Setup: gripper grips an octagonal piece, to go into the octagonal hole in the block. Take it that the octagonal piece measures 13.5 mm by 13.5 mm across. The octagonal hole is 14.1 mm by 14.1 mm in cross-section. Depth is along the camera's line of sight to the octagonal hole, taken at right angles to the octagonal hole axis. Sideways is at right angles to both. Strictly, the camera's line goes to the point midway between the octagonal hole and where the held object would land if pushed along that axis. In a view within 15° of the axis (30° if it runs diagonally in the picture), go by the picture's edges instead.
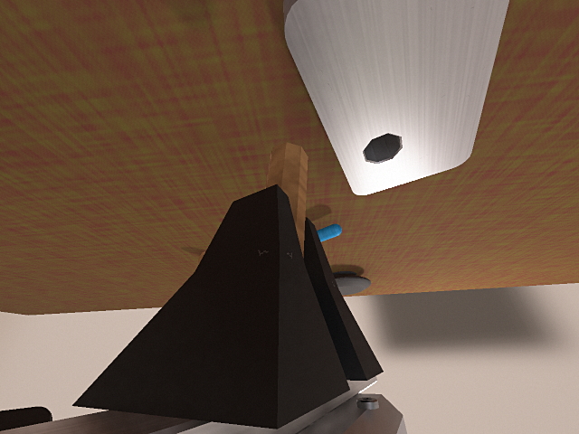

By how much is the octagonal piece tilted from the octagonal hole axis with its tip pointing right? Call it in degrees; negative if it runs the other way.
7

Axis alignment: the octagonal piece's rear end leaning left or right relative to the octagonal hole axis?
Left

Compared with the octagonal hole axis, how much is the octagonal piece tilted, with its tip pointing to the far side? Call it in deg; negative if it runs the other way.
-1

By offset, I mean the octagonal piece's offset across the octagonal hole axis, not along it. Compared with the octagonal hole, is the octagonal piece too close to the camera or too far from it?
Too close

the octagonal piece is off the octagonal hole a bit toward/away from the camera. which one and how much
toward, 17.8 mm

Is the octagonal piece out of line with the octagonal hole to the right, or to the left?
left

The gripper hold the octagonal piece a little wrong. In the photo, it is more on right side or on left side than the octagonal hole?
Left side

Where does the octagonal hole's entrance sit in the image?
(382, 149)

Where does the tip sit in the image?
(288, 157)

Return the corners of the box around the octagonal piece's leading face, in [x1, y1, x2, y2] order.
[270, 142, 307, 169]

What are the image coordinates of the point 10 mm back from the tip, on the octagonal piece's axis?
(286, 178)

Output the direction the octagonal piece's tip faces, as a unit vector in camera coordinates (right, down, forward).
[0.07, -0.88, 0.48]

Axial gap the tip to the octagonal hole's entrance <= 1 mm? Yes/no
No

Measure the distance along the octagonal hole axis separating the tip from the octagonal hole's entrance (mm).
8.0 mm

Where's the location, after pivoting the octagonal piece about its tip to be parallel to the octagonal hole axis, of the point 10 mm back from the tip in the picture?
(289, 176)
